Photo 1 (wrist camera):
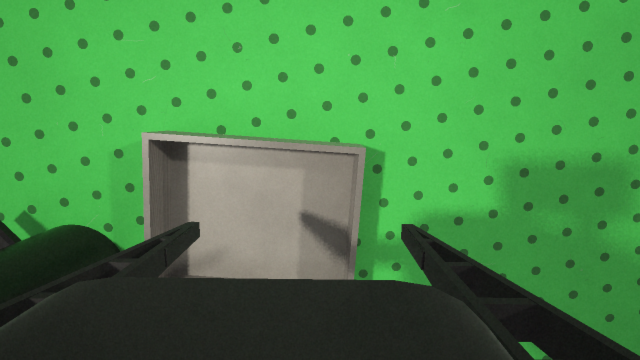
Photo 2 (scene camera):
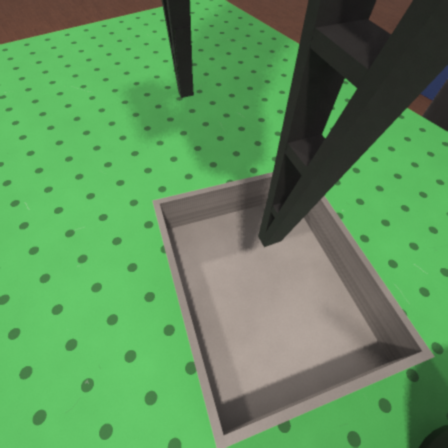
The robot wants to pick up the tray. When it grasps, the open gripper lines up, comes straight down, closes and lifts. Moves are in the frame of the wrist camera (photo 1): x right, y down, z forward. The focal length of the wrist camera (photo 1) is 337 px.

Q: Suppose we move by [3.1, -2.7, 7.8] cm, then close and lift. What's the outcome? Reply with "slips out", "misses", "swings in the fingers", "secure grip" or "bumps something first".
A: secure grip

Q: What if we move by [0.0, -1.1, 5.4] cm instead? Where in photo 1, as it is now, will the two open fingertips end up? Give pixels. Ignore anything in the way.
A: [231, 198] and [379, 200]

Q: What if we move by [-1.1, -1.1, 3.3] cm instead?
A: [201, 199] and [366, 201]

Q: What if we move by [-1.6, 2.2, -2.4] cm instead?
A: [134, 296] and [373, 299]

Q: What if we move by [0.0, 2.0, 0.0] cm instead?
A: [199, 273] and [401, 275]
